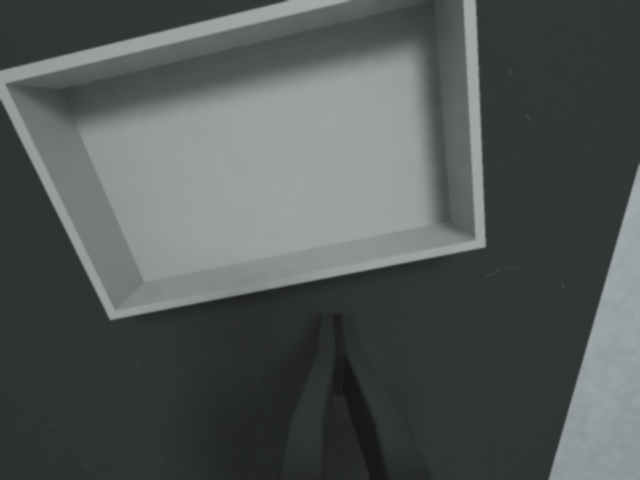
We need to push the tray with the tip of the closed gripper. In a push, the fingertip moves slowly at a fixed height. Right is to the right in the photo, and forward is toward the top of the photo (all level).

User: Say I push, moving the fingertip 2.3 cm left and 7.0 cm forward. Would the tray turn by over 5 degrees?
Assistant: No.
